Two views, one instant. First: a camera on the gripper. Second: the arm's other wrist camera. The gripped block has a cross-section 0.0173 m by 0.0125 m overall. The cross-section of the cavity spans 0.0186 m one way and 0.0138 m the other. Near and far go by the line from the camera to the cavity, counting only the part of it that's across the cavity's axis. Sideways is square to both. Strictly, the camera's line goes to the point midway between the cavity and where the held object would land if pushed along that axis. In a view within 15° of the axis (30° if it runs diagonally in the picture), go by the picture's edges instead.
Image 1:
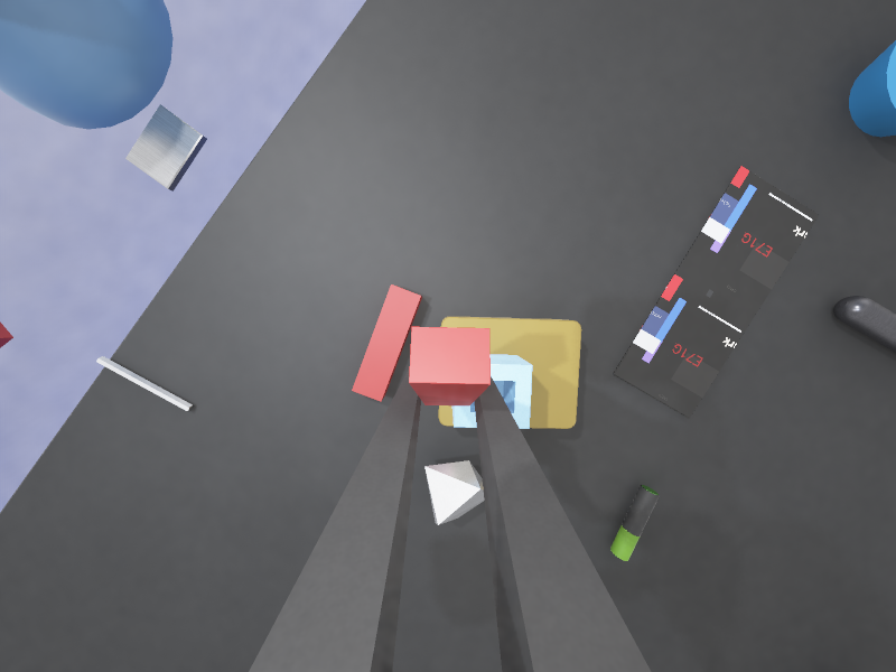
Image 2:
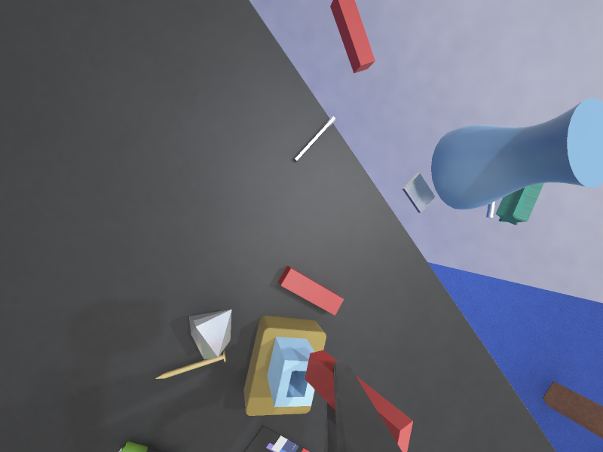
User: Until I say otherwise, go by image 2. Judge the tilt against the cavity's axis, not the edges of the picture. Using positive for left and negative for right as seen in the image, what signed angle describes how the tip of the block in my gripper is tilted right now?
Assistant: 16°
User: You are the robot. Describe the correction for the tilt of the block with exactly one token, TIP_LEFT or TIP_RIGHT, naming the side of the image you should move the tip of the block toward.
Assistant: TIP_RIGHT
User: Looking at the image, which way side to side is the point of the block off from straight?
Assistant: Left
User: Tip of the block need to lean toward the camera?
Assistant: No
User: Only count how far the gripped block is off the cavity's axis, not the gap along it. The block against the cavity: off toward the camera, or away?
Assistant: toward the camera
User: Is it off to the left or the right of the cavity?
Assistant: right
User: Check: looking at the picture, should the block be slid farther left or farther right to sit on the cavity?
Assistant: Farther left
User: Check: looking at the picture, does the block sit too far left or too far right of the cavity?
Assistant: Too far right
